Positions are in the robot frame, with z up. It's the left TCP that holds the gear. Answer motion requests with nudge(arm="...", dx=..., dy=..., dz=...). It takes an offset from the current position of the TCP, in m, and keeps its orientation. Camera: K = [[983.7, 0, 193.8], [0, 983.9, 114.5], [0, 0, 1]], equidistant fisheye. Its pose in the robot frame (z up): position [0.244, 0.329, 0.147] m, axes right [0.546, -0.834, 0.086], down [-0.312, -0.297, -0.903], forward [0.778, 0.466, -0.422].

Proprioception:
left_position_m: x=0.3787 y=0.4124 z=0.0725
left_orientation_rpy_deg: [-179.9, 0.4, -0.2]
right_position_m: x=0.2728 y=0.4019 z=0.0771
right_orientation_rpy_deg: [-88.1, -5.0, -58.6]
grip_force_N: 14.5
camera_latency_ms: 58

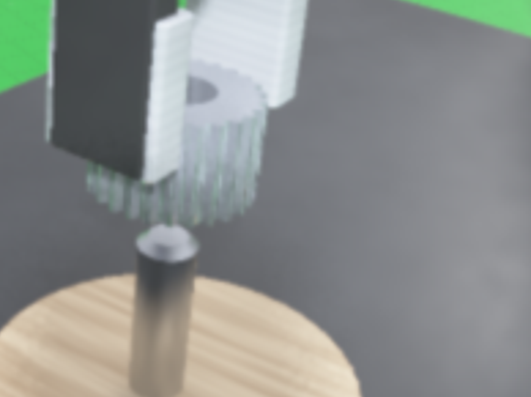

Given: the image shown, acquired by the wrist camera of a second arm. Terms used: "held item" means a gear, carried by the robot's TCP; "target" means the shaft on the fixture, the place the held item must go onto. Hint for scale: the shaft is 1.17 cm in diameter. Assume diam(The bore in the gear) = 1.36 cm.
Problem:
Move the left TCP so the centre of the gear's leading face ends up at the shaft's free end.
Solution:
nudge(arm="left", dx=-0.0005, dy=-0.0007, dz=-0.0107)
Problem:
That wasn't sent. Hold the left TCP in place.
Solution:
nudge(arm="left", dx=0.0000, dy=0.0000, dz=0.0000)
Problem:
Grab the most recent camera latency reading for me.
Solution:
58 ms
